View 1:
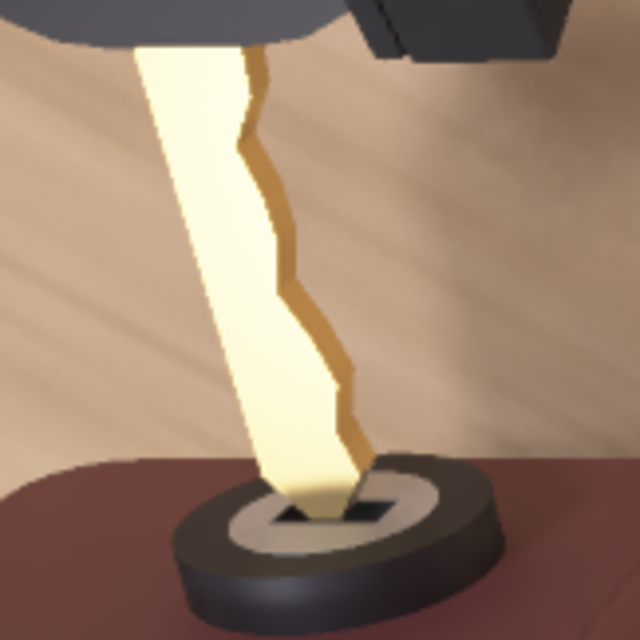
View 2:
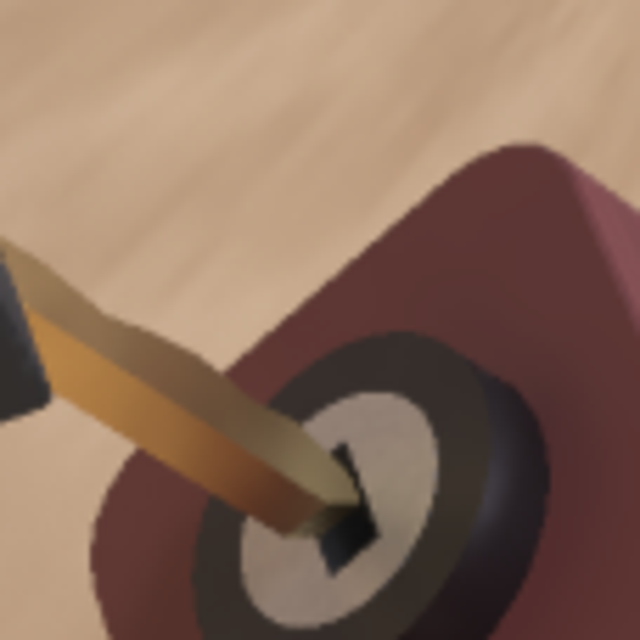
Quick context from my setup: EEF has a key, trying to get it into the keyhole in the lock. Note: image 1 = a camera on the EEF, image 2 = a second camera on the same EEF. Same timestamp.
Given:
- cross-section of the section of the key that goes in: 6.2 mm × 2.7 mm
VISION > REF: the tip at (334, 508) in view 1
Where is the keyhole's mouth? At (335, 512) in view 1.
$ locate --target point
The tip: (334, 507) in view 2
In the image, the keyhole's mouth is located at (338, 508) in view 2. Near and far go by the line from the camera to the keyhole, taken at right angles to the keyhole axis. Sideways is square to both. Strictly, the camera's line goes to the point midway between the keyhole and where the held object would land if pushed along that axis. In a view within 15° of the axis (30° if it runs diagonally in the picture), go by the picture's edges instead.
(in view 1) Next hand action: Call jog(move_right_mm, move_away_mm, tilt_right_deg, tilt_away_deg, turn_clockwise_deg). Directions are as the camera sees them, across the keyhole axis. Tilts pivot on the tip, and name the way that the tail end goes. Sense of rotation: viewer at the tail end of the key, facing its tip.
jog(0.0, 0.0, 2, 3, 2)
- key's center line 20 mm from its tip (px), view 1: (247, 207)
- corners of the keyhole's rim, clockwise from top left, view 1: (268, 523), (294, 501), (400, 501), (377, 523)
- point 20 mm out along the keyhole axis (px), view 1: (257, 204)
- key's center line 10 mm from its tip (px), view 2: (176, 404)
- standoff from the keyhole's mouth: 0.0002 m
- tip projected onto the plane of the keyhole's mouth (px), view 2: (338, 509)
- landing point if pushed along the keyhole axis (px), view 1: (335, 512)
